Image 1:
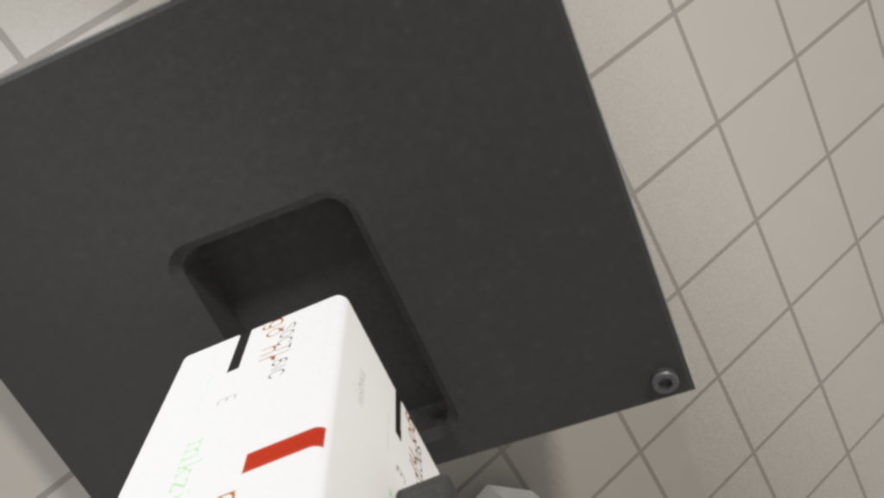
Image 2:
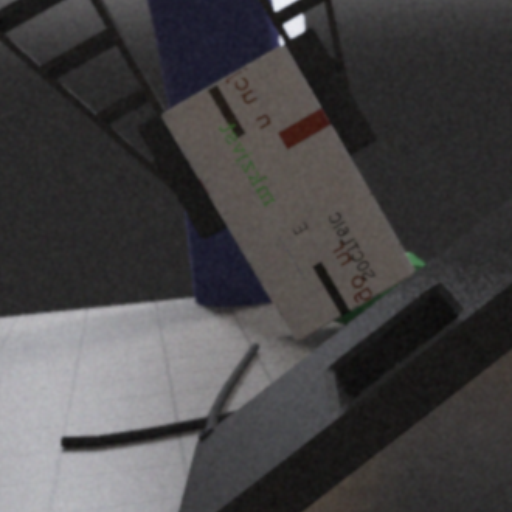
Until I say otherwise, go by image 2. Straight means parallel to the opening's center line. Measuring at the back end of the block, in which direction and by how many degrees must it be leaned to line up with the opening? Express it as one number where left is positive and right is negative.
+7°
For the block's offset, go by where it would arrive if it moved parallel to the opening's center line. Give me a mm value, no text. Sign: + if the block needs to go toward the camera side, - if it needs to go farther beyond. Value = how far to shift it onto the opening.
-10.0
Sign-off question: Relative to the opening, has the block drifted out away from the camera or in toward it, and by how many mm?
In toward the camera, 10.0 mm
